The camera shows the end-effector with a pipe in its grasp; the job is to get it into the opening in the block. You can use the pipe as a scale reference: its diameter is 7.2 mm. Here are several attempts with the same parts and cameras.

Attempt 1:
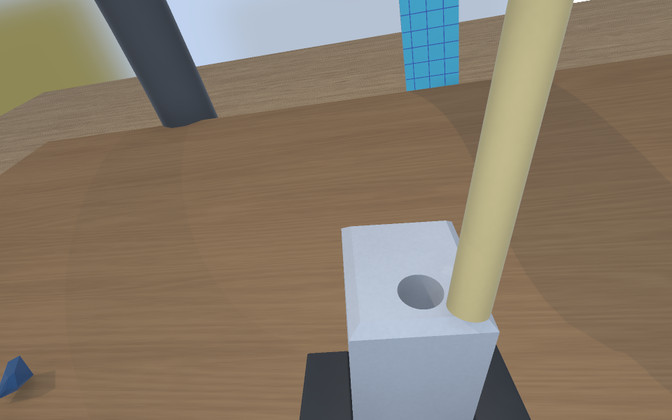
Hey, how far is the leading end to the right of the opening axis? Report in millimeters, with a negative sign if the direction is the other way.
+8.2
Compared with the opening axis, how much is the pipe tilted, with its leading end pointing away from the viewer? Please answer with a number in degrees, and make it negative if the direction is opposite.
-14
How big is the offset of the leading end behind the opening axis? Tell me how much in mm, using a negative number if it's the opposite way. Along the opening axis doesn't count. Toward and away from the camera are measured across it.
-2.5
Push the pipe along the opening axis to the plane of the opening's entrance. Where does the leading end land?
x=467, y=312
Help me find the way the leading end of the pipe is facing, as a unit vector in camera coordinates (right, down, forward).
[-0.05, 0.91, 0.41]

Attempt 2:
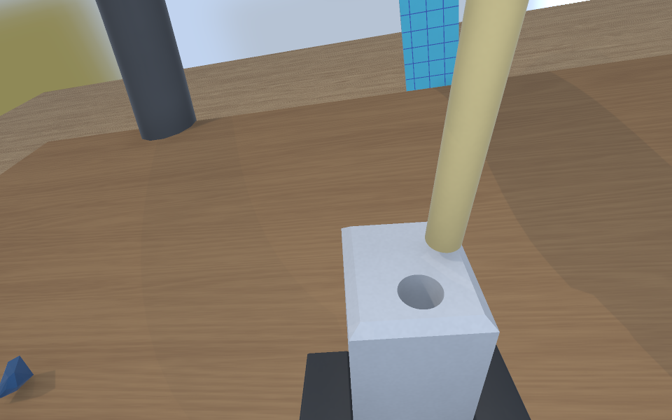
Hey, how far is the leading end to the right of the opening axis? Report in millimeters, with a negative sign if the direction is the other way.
+3.0
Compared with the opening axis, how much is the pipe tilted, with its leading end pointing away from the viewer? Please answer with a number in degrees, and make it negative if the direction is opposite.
+7
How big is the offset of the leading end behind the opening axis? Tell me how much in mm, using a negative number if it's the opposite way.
+12.1
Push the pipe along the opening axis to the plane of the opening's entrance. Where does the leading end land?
x=442, y=249
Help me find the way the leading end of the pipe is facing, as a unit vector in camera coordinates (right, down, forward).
[0.04, 0.72, 0.69]

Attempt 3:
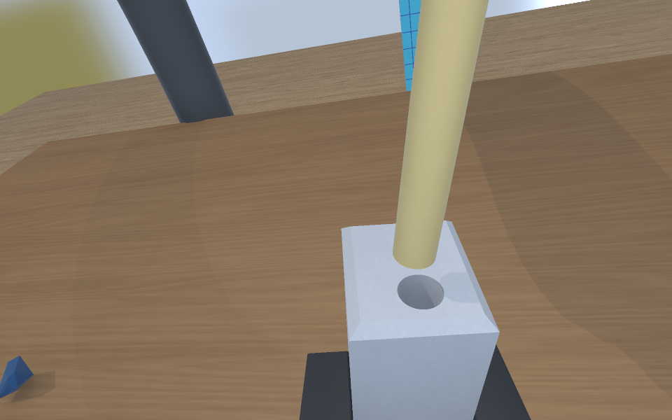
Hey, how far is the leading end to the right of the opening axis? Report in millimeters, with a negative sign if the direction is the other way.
-1.7
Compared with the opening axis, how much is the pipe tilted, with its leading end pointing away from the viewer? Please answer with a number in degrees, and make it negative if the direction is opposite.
0
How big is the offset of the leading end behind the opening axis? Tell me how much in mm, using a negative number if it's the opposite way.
+0.6
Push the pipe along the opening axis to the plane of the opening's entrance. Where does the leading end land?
x=411, y=287
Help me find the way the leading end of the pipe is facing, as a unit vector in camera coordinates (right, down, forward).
[0.00, 0.80, 0.60]

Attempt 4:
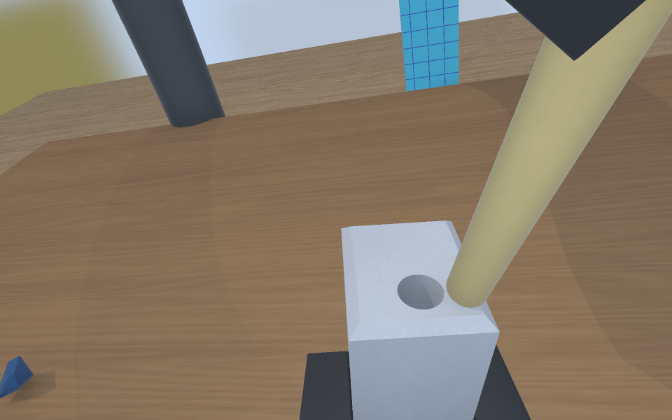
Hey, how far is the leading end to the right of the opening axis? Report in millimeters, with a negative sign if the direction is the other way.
+7.7
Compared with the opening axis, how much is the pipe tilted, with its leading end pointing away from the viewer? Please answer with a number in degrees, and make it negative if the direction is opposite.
+17
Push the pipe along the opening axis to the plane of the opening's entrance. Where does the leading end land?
x=466, y=292
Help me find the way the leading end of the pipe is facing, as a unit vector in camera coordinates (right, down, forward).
[0.05, 0.58, 0.81]

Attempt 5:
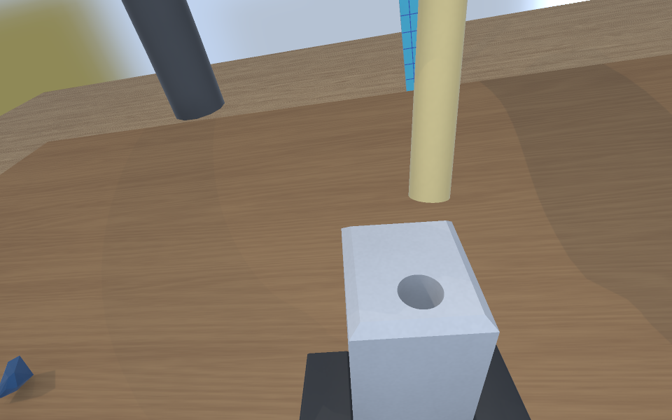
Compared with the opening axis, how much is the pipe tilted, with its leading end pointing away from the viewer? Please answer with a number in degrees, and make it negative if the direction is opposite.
-16
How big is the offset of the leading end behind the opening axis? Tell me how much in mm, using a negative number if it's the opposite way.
+9.9
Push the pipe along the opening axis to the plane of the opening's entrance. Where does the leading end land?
x=423, y=253
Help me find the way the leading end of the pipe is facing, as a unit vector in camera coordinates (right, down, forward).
[0.01, 0.94, 0.35]
